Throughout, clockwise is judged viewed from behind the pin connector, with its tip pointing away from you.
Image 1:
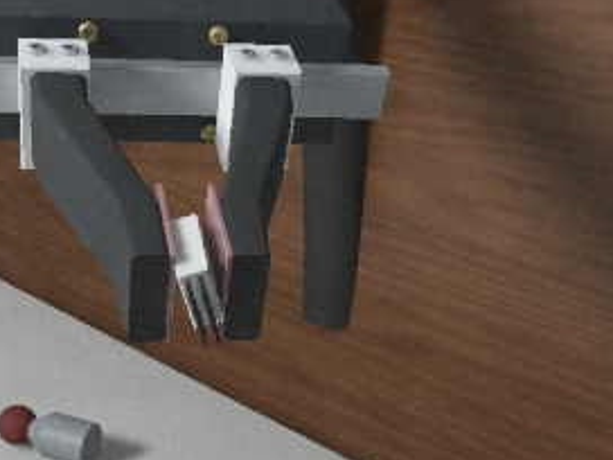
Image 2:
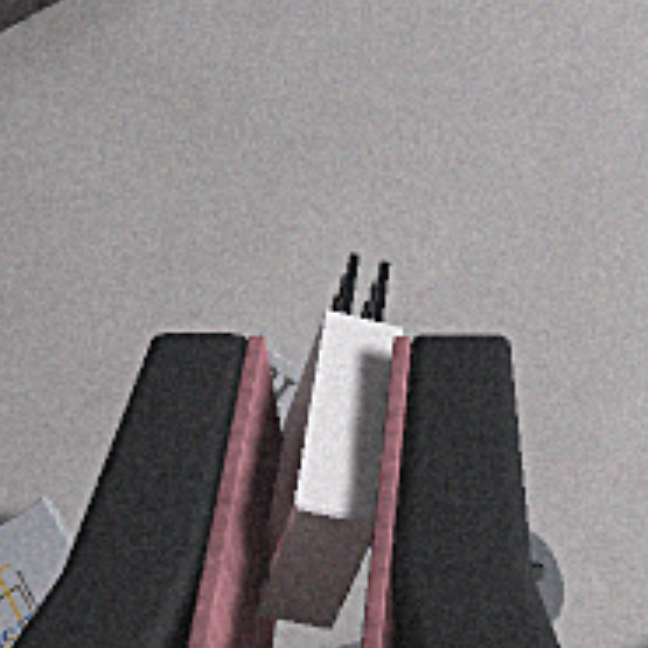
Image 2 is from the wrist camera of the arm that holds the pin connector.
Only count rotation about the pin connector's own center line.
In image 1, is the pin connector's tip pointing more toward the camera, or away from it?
Toward
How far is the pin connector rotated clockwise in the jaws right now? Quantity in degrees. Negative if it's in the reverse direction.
19
